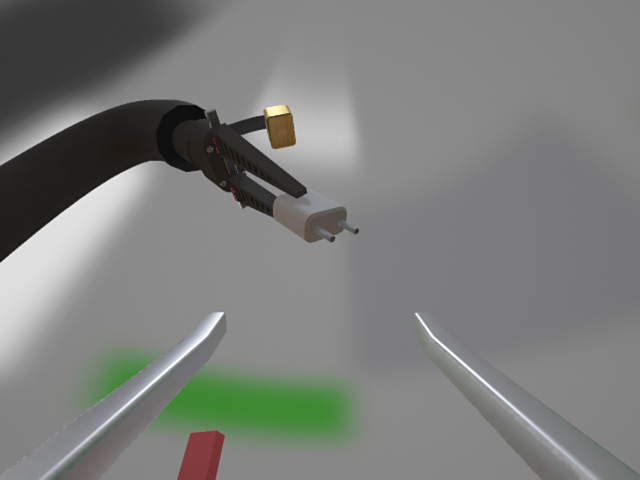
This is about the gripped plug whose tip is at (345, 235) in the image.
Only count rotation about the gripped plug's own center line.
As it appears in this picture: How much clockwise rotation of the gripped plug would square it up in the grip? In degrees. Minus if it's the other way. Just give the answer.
-17
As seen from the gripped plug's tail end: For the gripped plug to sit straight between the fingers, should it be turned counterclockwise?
No
